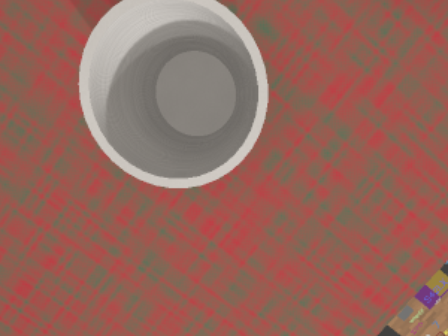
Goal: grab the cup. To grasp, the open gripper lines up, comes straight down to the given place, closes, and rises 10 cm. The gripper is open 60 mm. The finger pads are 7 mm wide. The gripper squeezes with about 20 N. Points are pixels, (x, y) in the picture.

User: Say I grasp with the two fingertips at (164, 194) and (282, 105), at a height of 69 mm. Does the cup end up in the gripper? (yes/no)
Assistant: no
